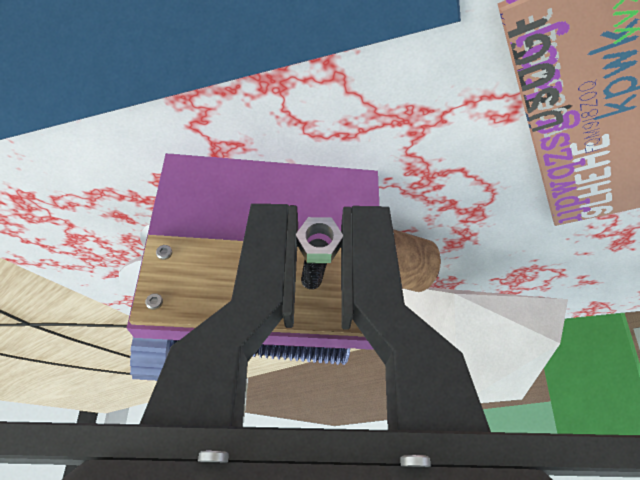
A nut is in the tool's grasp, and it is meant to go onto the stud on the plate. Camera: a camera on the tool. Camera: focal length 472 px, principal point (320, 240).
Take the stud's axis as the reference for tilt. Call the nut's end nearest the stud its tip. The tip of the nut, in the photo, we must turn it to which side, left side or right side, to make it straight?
left
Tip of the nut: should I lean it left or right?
Left.
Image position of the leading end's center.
(319, 245)
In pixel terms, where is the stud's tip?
(318, 248)
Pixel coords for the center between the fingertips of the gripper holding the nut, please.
(320, 215)
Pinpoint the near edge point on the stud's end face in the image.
(316, 258)
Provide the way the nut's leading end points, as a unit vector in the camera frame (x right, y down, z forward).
[-0.01, 0.48, 0.88]
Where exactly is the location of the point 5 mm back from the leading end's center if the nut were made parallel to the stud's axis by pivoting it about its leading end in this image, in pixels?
(321, 235)
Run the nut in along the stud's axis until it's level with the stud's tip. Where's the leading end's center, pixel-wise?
(318, 248)
